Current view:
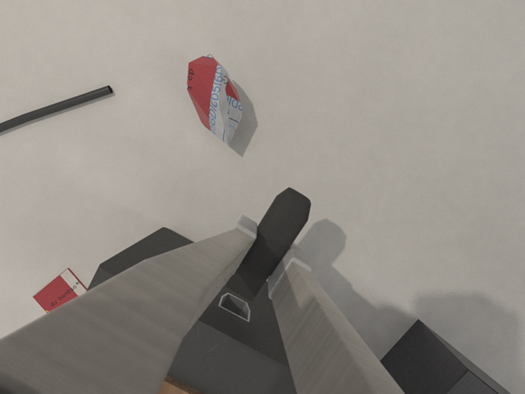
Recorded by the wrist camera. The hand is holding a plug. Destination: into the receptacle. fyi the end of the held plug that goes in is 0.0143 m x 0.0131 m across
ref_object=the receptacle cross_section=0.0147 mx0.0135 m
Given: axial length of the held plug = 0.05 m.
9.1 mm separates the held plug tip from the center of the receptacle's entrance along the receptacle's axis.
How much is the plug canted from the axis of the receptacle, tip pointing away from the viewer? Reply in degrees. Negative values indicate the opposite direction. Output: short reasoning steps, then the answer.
If it were straight, the plug would be seen about 68° from end-on
It's seen about 59° from end-on
Its rear end leans 68 - 59 = 9° toward the viewer, so its tip points away from the viewer
=> 9
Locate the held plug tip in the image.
[241, 286]
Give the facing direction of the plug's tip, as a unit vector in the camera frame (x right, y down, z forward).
[-0.50, 0.83, 0.25]
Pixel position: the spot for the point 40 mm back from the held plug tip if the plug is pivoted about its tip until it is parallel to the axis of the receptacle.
[284, 210]
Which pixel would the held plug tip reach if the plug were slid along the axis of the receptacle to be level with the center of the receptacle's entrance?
[231, 302]
